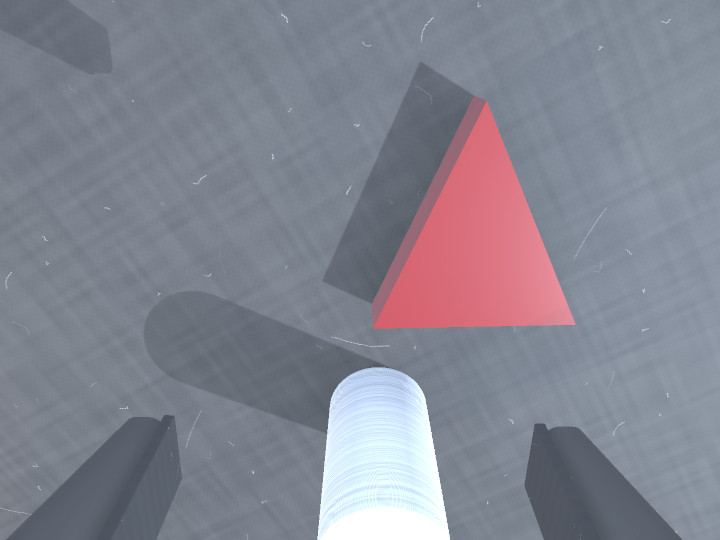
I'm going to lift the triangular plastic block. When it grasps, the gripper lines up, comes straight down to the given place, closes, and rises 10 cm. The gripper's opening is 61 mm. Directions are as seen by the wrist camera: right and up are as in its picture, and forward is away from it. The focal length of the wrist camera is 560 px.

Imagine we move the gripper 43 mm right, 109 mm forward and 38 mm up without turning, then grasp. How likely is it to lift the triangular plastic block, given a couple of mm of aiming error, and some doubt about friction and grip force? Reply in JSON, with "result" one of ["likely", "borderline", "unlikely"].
{"result": "borderline"}

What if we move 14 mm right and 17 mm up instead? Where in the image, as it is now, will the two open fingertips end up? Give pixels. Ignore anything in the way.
(261, 346) and (611, 354)

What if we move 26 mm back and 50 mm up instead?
(112, 116) and (590, 128)

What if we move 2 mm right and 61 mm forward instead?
(255, 378) and (470, 383)

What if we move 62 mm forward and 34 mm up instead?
(249, 257) and (463, 262)

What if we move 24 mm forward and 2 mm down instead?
(215, 421) and (494, 427)

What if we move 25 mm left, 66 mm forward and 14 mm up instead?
(165, 326) and (374, 331)

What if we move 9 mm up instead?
(179, 397) and (528, 405)
